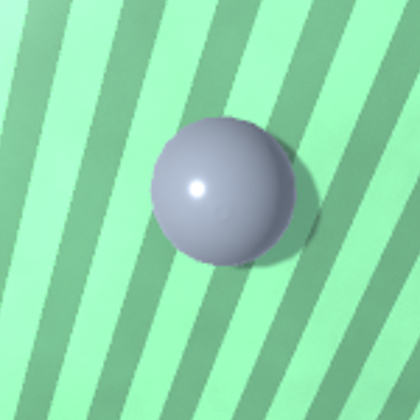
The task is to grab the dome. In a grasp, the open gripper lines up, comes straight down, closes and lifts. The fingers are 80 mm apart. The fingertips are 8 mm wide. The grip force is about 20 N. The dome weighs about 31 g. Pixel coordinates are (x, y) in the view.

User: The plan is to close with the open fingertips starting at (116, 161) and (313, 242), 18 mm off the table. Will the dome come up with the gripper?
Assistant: No.
